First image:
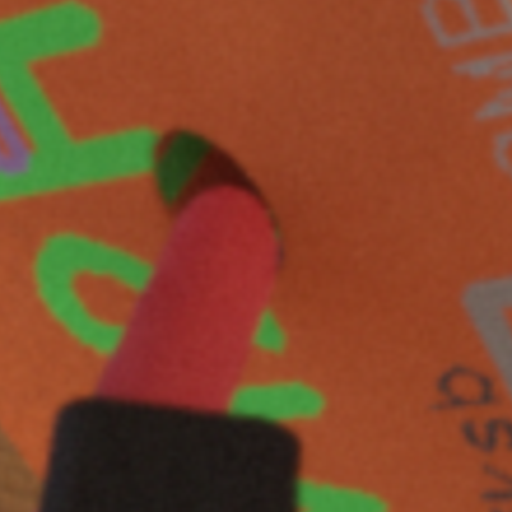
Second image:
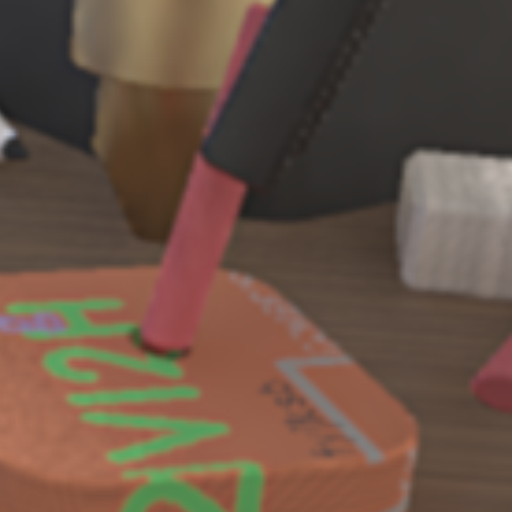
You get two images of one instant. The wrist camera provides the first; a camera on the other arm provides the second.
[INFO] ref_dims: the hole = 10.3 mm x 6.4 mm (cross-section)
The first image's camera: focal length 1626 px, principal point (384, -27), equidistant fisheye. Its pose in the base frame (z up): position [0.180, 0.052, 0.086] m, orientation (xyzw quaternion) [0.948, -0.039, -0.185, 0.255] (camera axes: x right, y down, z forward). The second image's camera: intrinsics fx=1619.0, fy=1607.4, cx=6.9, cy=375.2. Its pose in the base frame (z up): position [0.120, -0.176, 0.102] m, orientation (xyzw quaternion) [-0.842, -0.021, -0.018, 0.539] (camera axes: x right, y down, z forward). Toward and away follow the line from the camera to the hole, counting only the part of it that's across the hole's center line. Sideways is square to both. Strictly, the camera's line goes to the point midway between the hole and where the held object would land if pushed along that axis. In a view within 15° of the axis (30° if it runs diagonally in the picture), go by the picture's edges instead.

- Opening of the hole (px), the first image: (214, 208)
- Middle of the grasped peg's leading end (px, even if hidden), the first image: (222, 259)
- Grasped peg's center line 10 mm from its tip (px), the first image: (178, 364)
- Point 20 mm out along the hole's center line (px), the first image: (38, 471)
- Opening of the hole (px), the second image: (159, 341)
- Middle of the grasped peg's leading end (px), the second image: (164, 341)
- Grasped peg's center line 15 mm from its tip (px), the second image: (204, 222)
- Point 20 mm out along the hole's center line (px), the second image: (175, 183)
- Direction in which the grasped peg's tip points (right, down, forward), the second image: [-0.28, 0.92, 0.27]
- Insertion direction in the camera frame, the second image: [-0.05, 0.91, 0.42]
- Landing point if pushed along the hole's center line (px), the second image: (163, 350)
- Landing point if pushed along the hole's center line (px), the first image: (231, 246)
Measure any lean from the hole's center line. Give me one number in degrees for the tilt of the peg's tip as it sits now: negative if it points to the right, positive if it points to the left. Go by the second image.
+12°
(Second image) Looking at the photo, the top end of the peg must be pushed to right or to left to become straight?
left
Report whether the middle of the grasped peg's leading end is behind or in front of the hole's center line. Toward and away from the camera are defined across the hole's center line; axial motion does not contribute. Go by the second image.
In front
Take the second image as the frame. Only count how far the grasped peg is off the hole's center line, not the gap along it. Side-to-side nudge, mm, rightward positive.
-0.7 mm
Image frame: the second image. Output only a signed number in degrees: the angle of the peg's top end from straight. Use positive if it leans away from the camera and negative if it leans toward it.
10
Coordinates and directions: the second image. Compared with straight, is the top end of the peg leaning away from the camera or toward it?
Away
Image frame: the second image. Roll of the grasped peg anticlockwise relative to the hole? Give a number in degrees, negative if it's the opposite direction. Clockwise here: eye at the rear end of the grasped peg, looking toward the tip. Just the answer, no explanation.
-37
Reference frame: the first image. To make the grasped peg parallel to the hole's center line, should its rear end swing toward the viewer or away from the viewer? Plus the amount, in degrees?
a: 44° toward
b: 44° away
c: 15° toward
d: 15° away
d
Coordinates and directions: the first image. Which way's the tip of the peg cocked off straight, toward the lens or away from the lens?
Away
